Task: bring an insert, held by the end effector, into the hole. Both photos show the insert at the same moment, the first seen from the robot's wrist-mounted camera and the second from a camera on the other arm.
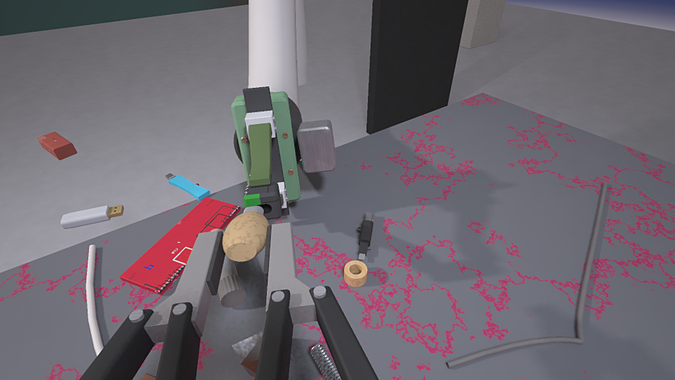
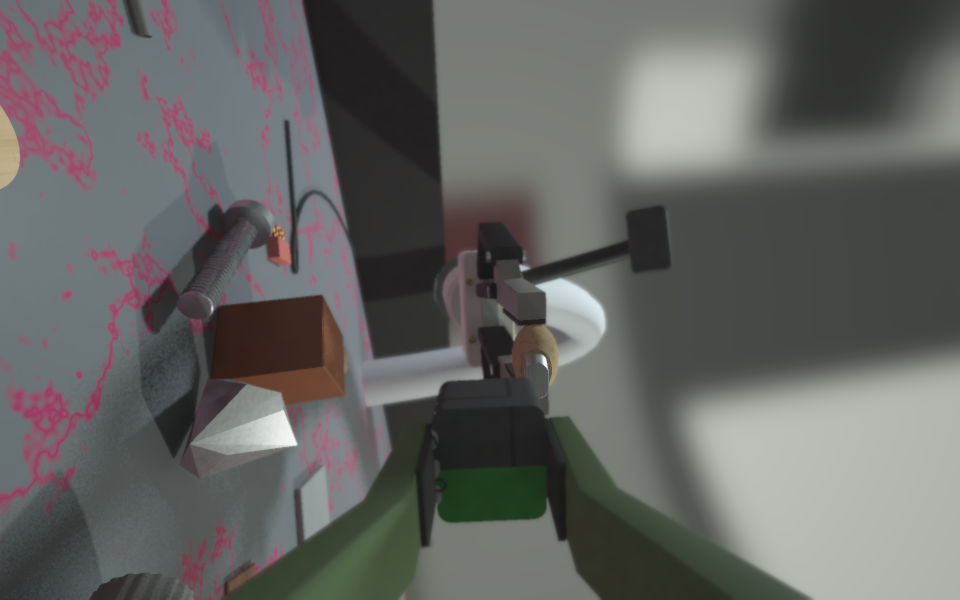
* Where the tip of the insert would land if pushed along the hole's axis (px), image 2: (553,424)
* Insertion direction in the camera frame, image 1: [-0.13, -0.46, 0.88]

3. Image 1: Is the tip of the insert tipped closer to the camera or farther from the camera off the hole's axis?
Farther
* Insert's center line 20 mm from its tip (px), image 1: (248,228)
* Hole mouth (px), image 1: (263,209)
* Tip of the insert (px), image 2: (536,380)
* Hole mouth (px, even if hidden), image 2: (486,423)
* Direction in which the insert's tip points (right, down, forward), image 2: [-0.11, 0.14, -0.98]
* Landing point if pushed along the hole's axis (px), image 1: (257,189)

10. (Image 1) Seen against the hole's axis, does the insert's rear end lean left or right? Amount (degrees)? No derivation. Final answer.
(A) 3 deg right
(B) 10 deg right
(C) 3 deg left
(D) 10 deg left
C
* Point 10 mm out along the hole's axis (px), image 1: (262,217)
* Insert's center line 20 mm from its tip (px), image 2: (535,360)

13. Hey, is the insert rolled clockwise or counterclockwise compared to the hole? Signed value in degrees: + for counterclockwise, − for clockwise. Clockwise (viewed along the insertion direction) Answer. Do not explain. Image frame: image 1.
0
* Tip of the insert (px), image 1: (253,211)

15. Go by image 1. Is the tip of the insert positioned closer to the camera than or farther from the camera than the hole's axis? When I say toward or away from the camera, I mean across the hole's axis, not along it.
Closer

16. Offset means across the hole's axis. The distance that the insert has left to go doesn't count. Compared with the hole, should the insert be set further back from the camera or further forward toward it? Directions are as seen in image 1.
Further back
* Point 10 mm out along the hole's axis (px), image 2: (485,404)
